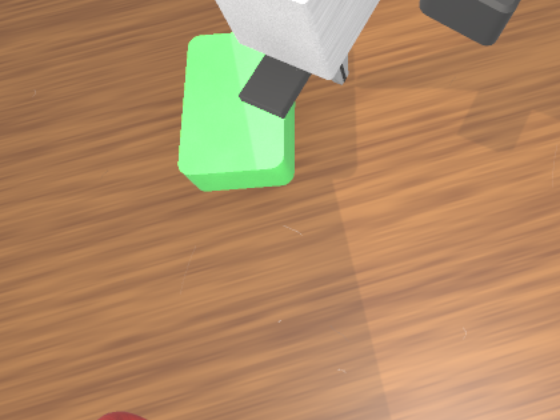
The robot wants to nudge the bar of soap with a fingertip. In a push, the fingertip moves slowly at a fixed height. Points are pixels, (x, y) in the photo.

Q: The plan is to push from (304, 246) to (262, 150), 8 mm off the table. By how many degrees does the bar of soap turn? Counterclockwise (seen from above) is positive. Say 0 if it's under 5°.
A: 0
